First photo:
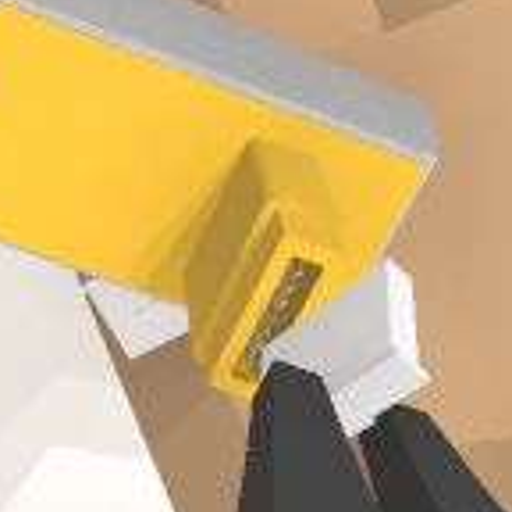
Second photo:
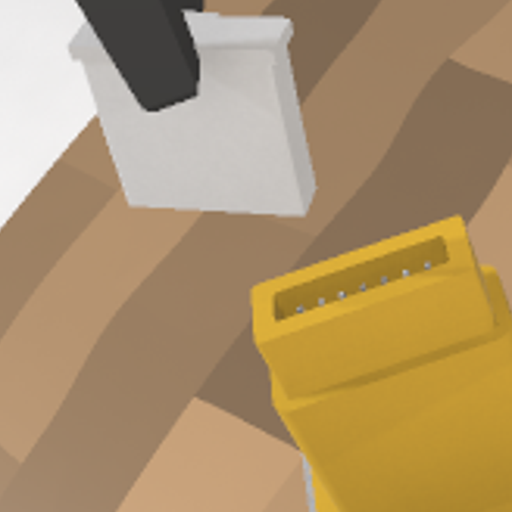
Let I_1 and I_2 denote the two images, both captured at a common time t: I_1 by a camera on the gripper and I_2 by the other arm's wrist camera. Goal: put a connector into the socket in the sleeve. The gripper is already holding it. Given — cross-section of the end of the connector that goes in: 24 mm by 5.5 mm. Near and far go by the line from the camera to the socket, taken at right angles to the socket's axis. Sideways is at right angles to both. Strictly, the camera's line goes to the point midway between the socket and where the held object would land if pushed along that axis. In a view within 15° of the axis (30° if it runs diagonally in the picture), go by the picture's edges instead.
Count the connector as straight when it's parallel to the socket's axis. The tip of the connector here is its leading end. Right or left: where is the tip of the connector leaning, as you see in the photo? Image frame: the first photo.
right

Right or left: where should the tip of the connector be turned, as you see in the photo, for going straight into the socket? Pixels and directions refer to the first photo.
left
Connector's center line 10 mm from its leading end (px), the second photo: (203, 134)

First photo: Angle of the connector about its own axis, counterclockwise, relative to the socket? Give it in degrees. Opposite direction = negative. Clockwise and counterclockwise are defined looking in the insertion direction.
-21.3

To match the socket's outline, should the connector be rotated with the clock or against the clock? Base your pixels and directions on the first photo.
against
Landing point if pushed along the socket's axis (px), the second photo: (274, 301)
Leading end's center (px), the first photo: (334, 315)
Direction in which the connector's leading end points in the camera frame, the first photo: [0.23, -0.62, 0.75]
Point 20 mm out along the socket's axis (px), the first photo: (292, 383)
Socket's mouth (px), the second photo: (358, 278)
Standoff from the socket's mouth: 1.81 cm
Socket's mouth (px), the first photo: (275, 323)

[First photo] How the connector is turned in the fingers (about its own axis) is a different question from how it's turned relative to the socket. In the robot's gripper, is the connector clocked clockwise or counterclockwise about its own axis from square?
Clockwise
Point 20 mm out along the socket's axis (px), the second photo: (305, 159)
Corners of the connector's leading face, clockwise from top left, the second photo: (143, 177), (318, 187), (305, 218), (128, 207)

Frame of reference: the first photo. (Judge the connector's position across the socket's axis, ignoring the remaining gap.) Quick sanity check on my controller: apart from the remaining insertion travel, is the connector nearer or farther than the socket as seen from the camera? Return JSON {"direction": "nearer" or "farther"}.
{"direction": "nearer"}
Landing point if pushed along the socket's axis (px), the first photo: (315, 265)
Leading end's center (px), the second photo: (221, 197)

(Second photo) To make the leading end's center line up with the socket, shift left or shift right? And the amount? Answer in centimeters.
1.14 cm right

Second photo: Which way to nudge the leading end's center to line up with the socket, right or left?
Right
